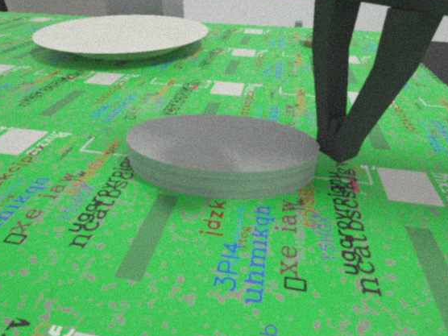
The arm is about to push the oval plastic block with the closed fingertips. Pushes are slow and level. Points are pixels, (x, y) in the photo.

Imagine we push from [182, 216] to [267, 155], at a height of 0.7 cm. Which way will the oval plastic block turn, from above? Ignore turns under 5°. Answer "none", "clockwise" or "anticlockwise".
anticlockwise
